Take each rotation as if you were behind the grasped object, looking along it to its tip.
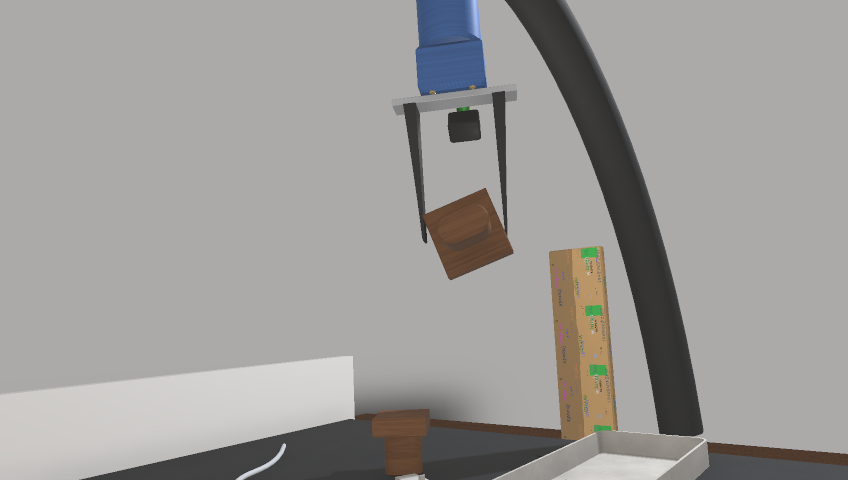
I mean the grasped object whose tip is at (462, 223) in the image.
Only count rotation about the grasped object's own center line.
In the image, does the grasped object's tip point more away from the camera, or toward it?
toward
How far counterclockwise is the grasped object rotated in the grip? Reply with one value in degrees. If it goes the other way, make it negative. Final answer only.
-18
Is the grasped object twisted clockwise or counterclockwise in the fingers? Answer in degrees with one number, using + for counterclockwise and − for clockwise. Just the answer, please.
-18
